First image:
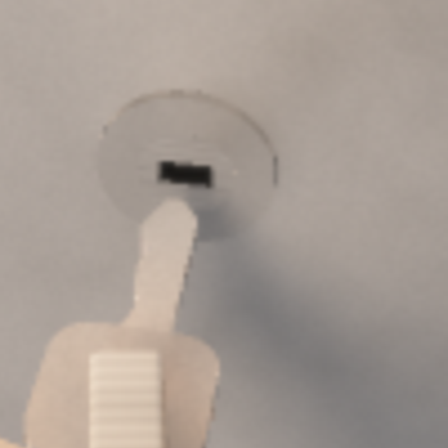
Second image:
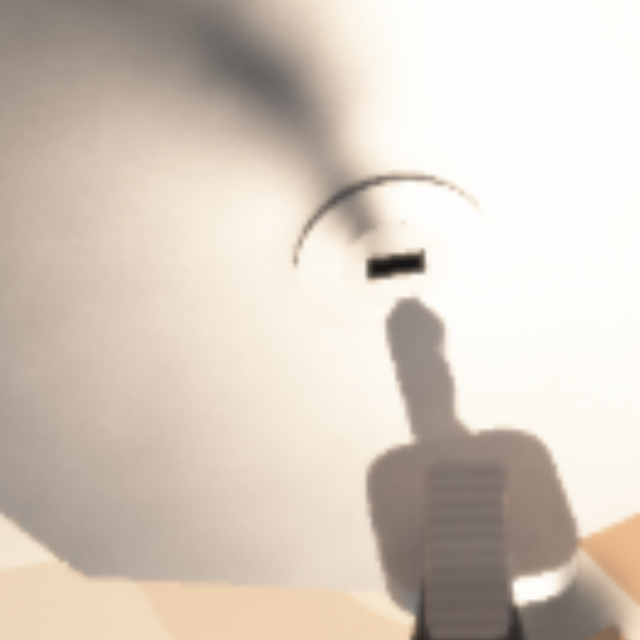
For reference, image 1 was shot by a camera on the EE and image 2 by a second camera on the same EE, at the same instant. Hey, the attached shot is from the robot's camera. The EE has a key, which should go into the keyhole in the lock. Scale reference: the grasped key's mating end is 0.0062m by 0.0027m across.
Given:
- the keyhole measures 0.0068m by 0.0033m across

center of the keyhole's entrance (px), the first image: (185, 173)
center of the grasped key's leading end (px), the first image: (175, 208)
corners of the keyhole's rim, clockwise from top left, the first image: (158, 159), (213, 167), (212, 187), (157, 180)
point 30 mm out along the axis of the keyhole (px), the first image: (136, 355)
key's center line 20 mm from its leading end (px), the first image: (143, 331)
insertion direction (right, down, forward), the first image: [0.20, -0.74, 0.64]
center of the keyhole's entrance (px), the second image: (396, 265)
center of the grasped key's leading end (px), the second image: (407, 306)
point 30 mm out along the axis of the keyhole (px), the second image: (454, 462)
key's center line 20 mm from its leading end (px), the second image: (447, 439)
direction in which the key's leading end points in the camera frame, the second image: [-0.23, -0.74, 0.63]
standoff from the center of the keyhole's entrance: 6.7 mm
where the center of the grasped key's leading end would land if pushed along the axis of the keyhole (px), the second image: (396, 267)
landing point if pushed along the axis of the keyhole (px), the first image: (185, 172)
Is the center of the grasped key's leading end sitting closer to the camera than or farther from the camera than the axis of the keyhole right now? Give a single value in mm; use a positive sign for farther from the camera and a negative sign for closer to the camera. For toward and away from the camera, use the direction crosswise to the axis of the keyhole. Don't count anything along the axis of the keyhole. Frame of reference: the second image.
+0.3
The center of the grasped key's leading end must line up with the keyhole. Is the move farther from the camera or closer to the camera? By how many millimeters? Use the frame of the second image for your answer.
closer, 0.3 mm
